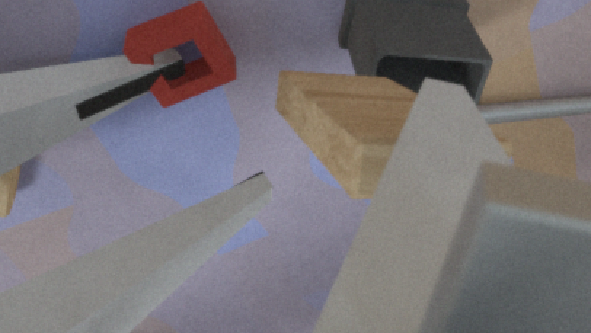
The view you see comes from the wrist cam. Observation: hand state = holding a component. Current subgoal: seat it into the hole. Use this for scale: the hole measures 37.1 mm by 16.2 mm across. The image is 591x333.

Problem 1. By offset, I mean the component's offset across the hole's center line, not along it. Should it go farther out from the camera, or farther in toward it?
Farther out from the camera, 15.9 mm.

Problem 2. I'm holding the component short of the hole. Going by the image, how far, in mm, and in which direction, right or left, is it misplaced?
29.9 mm, left

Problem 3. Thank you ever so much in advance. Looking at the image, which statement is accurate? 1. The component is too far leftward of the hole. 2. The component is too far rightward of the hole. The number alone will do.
1

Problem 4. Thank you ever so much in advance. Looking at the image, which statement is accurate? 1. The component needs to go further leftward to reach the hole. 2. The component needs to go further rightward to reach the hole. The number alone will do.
2

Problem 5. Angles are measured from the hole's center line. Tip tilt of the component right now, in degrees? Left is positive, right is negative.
+13°

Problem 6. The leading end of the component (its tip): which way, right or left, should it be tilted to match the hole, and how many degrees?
Right, 13°

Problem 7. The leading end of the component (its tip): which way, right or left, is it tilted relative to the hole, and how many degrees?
Left, 13°

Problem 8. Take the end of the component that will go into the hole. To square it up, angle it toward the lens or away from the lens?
Toward the lens

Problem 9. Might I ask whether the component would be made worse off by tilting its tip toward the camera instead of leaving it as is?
No
